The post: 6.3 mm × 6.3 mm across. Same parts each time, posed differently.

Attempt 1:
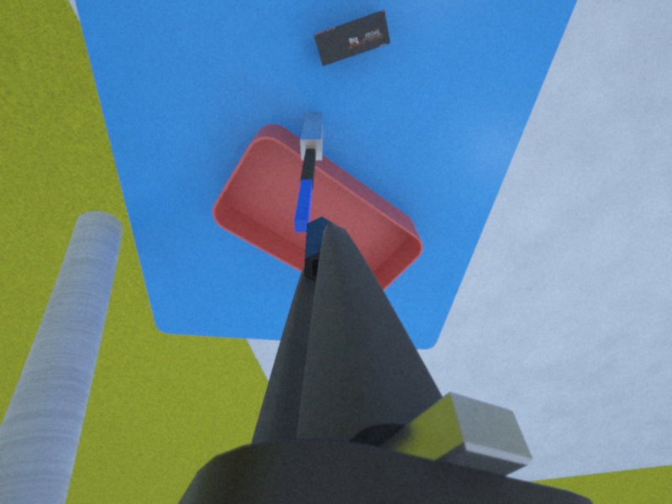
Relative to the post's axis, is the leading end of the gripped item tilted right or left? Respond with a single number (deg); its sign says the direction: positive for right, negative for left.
-1.0
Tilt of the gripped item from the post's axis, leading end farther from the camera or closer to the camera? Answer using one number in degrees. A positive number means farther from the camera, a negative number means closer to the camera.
+4.7
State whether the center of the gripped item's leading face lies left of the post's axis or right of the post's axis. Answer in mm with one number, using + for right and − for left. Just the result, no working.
+9.0
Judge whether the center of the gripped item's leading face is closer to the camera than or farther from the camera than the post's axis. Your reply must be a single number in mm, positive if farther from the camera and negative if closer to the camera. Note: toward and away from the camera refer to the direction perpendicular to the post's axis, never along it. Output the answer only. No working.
-4.8
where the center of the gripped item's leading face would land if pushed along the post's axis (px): (321, 218)

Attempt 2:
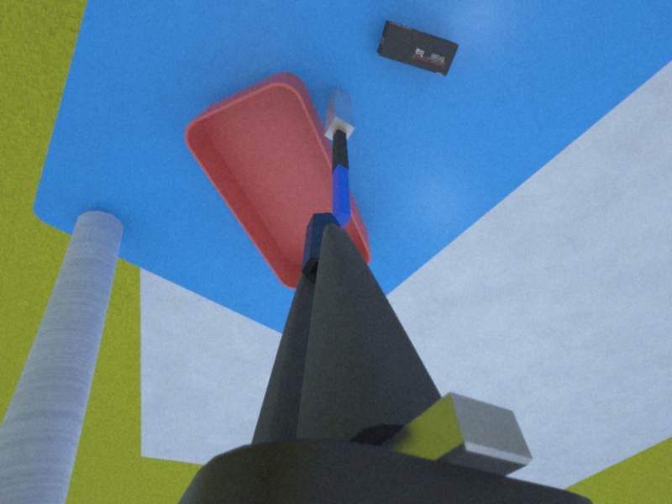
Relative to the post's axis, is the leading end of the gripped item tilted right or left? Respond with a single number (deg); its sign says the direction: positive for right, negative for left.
0.0
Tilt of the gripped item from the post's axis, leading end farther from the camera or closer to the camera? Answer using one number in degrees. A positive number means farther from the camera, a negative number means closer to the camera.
0.0
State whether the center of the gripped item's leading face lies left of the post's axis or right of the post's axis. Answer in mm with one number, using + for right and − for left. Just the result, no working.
-7.7
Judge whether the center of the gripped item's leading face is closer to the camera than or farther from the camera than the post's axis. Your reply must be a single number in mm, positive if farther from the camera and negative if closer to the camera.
+0.9
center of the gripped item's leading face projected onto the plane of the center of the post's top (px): (323, 220)

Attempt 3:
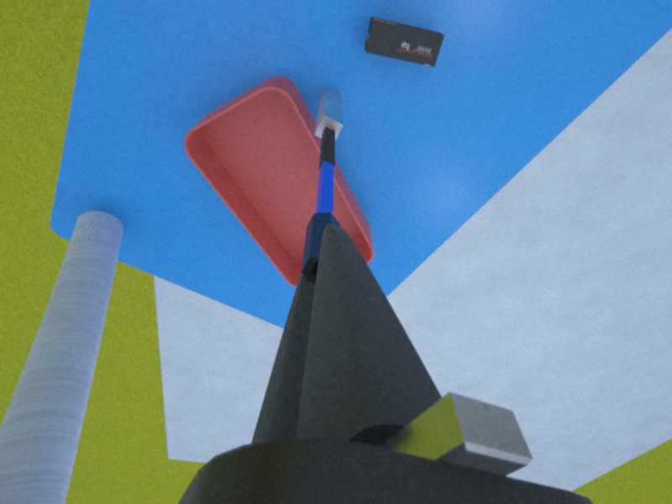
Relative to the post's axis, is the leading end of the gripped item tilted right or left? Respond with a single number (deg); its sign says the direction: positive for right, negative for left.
0.0
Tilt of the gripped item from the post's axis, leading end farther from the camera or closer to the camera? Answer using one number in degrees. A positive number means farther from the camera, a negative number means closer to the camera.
0.0
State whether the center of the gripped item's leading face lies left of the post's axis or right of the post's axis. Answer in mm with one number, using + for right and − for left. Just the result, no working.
0.0
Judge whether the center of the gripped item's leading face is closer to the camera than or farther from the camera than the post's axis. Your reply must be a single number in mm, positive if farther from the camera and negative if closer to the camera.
0.0
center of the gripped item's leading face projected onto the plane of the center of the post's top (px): (324, 213)

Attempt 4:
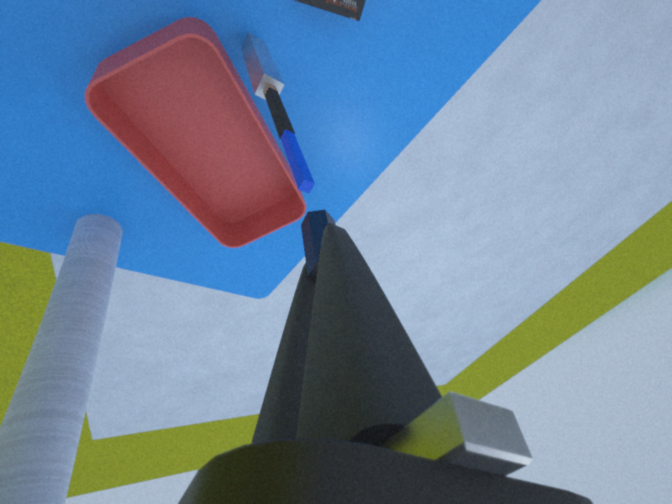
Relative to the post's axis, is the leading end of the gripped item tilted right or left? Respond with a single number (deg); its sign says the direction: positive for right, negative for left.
+5.9
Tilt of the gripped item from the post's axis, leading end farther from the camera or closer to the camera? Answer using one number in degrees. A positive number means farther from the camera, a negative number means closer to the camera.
+6.1
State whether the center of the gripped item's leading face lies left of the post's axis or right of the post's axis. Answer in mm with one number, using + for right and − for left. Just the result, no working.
-1.0
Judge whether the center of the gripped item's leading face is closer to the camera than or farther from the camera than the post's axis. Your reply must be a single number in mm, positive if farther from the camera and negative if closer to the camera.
-3.3
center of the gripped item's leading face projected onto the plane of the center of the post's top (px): (302, 182)
